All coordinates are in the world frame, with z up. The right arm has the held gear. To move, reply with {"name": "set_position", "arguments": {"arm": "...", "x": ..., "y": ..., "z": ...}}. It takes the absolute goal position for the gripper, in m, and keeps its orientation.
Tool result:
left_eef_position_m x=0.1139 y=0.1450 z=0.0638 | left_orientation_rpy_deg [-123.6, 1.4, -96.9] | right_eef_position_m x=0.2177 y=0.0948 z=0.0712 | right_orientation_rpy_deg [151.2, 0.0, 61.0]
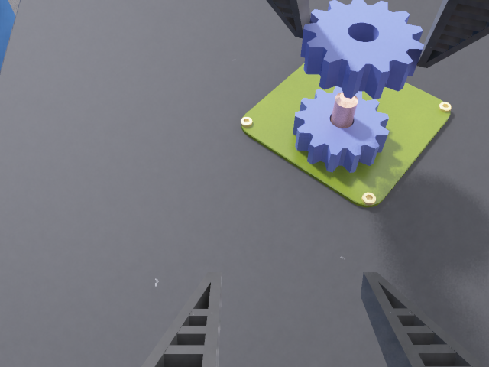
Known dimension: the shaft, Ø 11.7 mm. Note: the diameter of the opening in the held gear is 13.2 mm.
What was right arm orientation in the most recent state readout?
[151.2, 0.0, 61.0]

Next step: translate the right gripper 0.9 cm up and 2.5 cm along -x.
{"name": "set_position", "arguments": {"arm": "right", "x": 0.1927, "y": 0.0948, "z": 0.0802}}
